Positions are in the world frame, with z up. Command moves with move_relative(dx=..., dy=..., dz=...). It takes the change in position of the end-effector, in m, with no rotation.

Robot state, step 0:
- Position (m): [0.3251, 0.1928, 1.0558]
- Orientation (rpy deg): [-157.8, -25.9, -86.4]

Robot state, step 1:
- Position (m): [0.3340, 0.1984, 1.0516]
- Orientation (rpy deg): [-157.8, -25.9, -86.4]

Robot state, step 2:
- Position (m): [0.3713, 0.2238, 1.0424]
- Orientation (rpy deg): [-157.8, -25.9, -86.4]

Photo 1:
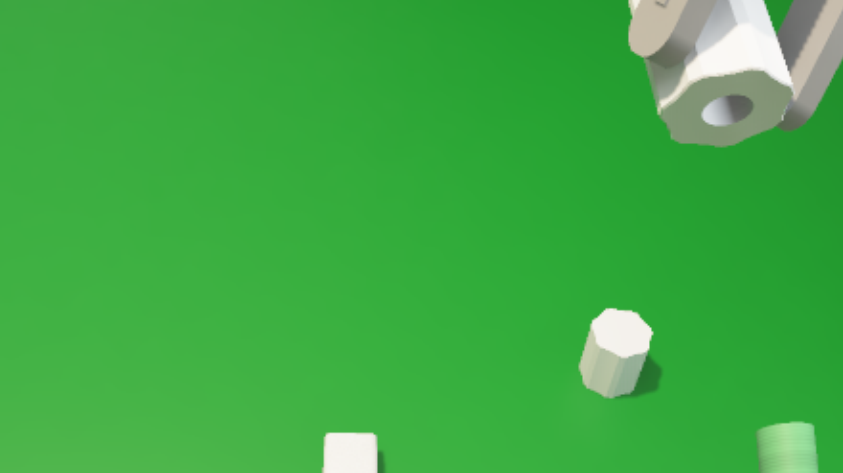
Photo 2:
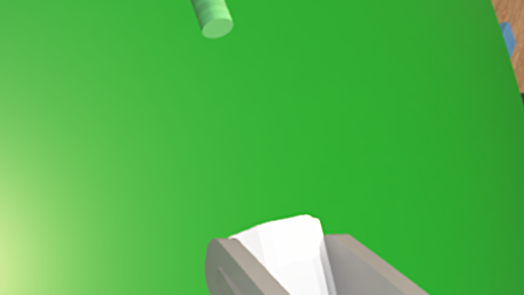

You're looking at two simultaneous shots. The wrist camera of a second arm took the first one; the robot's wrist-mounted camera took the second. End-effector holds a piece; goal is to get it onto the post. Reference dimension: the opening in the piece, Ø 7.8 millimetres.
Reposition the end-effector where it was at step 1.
move_relative(dx=-0.0373, dy=-0.0254, dz=0.0092)

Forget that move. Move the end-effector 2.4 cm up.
move_relative(dx=0.0000, dy=0.0000, dz=0.0240)
